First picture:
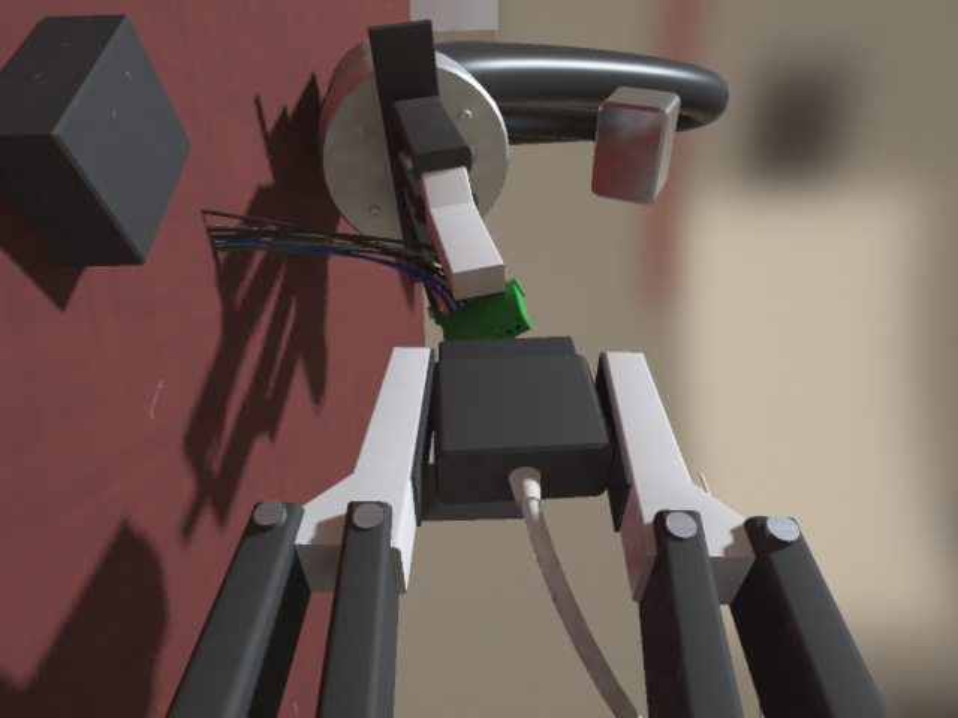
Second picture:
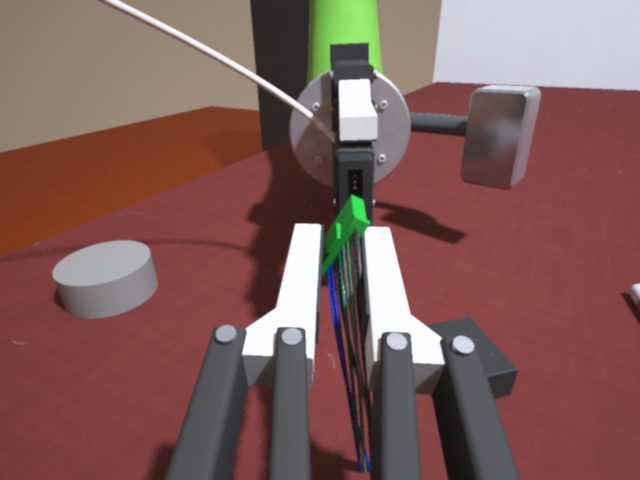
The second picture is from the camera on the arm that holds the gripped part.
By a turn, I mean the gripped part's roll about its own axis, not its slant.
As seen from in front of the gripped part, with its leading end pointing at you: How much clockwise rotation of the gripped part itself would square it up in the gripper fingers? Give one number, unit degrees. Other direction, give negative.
26
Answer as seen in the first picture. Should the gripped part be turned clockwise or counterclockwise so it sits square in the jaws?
clockwise
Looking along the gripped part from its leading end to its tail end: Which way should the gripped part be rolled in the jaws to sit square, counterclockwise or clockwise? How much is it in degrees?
clockwise, 26°
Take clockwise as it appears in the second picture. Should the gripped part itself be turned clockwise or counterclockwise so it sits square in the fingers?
counterclockwise
